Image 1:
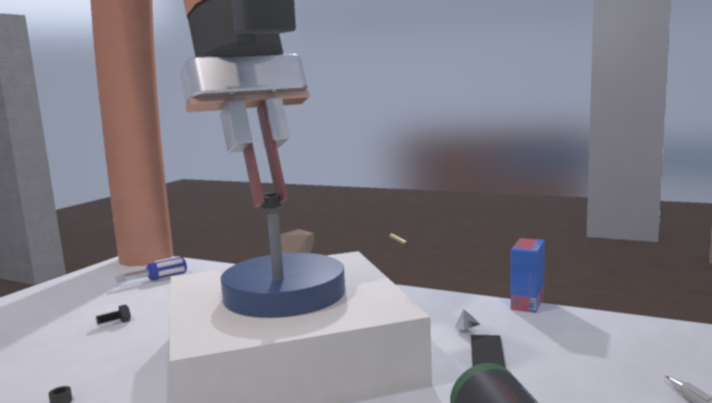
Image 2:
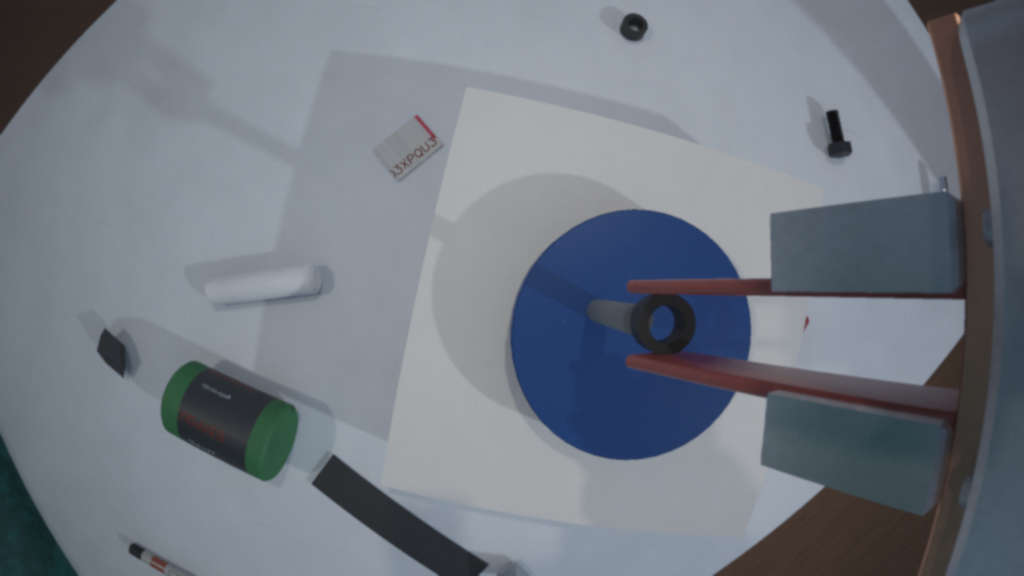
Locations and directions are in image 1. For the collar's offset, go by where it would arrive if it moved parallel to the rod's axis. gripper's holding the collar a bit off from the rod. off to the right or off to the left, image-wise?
to the left
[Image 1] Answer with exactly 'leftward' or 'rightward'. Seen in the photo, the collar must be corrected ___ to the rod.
rightward
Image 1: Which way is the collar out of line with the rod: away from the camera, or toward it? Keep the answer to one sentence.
It is out of line away from the camera.
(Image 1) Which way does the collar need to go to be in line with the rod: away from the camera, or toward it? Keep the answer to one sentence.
It needs to go toward the camera.
